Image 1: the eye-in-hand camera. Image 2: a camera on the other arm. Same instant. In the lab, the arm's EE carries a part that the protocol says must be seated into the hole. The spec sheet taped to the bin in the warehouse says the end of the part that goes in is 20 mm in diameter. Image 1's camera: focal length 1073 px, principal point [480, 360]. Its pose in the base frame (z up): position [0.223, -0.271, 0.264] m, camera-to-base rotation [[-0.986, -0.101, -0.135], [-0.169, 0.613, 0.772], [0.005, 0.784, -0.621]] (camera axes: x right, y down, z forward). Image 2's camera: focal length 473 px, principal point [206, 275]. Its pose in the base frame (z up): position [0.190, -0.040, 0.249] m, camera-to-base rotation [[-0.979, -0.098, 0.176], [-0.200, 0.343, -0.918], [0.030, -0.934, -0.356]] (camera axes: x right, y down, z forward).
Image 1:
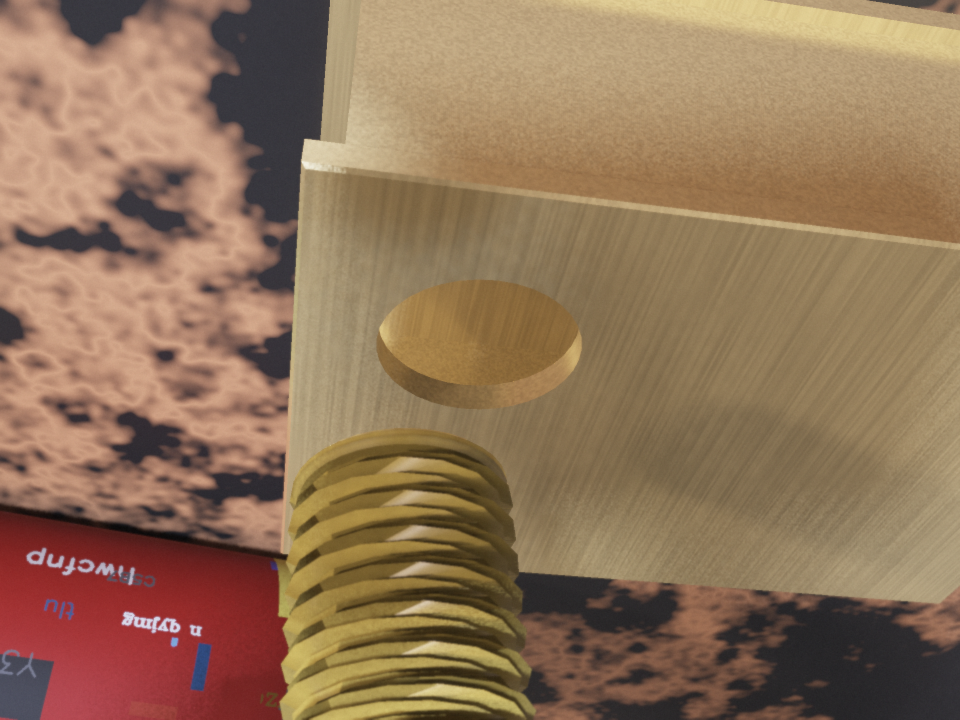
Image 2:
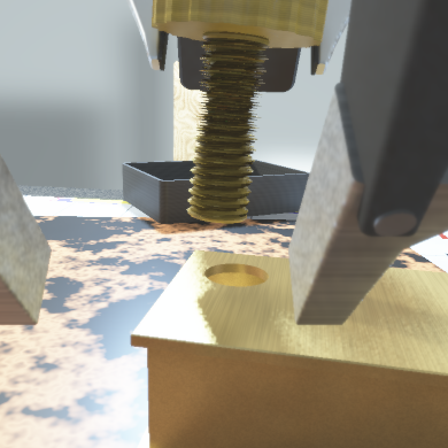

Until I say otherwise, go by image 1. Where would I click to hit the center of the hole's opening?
[479, 349]
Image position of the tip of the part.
[400, 485]
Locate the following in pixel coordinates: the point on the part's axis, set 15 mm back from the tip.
[405, 642]
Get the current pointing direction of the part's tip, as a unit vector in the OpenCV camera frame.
[-0.07, -0.78, 0.62]
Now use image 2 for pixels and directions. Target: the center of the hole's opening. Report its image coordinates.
[236, 274]
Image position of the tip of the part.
[217, 215]
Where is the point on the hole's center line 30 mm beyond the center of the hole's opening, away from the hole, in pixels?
[241, 183]
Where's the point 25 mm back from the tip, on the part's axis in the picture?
[225, 135]
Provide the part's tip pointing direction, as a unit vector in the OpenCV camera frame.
[-0.10, 0.93, 0.35]
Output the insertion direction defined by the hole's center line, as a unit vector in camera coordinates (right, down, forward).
[-0.03, 0.93, 0.36]
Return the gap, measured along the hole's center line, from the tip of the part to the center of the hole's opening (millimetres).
19
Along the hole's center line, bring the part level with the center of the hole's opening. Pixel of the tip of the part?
[215, 269]
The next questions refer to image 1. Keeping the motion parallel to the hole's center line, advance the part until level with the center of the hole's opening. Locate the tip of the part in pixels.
[408, 328]
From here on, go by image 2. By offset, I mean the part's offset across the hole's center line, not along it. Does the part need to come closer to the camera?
Yes.
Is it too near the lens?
No
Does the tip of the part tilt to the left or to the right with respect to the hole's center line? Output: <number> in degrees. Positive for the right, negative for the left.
-4
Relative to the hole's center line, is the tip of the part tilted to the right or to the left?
Left
